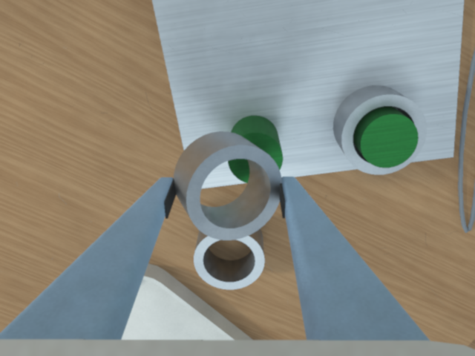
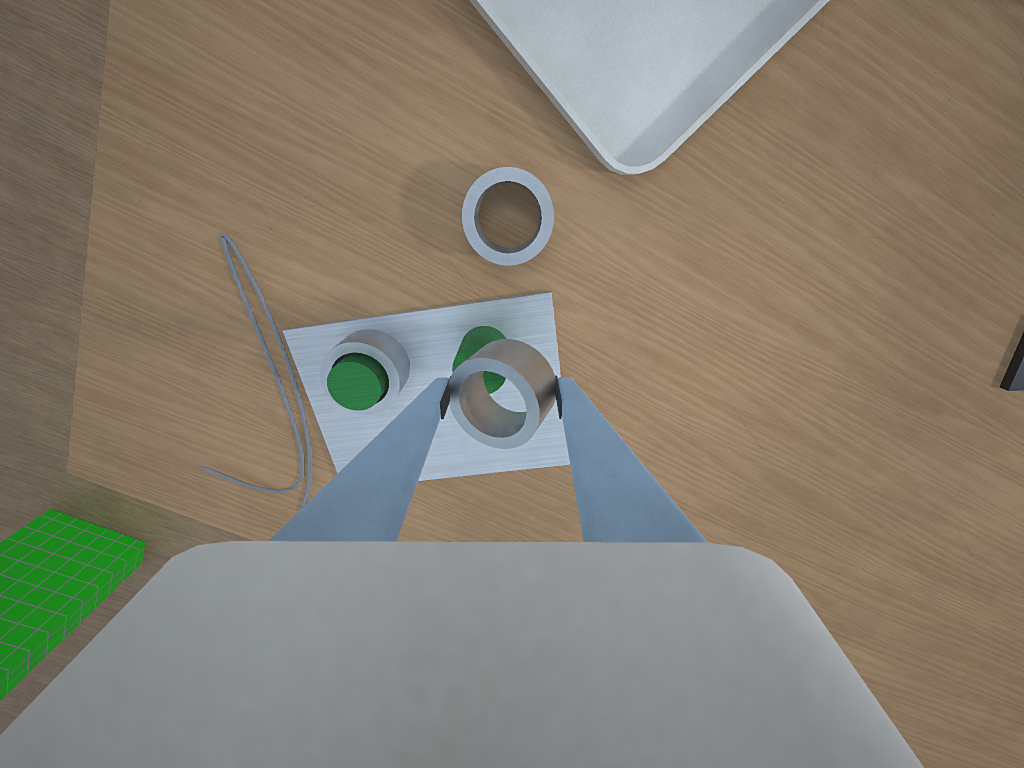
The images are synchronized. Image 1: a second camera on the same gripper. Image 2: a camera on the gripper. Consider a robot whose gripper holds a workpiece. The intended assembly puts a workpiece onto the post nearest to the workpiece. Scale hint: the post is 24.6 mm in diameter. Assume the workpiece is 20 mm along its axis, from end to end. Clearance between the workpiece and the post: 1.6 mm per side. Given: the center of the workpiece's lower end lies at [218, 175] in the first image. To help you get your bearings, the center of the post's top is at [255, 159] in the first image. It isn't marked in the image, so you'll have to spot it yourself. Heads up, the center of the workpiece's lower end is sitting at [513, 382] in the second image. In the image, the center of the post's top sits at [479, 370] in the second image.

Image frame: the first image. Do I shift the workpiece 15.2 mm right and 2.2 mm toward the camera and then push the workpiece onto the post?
No. Swing the workpiece's tail end 22° left and 4° away from the camera, pivoting on its leading end. Then make that move, and slide it straight on.
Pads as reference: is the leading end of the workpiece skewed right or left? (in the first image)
left
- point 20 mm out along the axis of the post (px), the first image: [256, 177]
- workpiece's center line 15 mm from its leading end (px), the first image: [231, 189]
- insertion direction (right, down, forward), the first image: [0.02, -0.41, 0.91]
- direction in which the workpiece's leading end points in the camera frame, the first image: [-0.36, -0.34, 0.87]
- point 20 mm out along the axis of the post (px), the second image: [475, 390]
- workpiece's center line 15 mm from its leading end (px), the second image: [497, 398]
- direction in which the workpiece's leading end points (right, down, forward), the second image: [0.39, -0.41, 0.82]
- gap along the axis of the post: 15.4 mm
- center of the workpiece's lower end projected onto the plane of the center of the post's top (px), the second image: [514, 367]
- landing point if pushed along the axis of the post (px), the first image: [220, 162]
